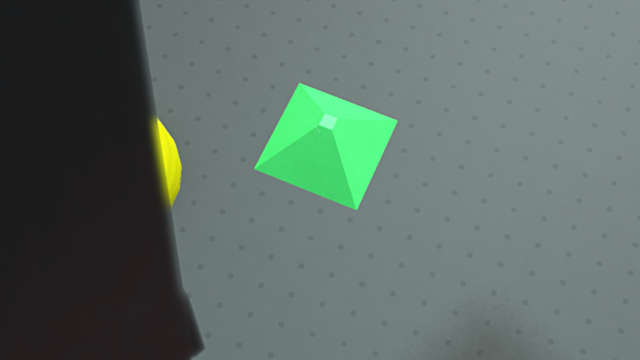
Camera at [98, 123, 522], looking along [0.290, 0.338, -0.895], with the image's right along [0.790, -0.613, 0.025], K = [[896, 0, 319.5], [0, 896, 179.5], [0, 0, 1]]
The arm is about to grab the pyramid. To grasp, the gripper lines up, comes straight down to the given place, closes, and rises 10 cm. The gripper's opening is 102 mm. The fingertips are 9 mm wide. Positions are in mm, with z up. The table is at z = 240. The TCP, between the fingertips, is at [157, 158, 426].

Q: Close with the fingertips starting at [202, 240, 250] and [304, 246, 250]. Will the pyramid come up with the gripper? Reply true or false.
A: false

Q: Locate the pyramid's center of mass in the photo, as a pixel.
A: [327, 138]
